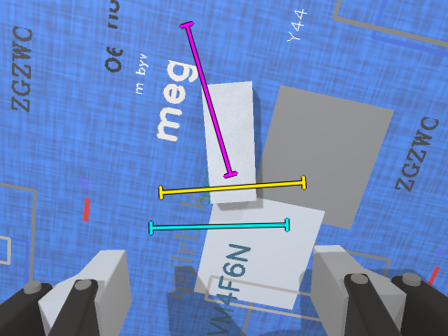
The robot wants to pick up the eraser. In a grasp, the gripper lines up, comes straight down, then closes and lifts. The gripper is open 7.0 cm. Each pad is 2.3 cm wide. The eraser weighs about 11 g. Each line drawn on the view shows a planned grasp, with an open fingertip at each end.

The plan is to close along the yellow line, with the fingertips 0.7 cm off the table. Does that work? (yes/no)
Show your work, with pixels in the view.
Open fingertips: [161, 192] and [303, 182]
Way in: clear.
The fingers overlap it by 0.5 cm from their tips.
Width at the pads: 2.1 cm
Once gripped, the pads press on it head-on.
Weight: about 11 g
Center of mass: [229, 143], 2.0 cm horizontally from the middle of where it's gripped
The pads can hold that.
Answer: yes
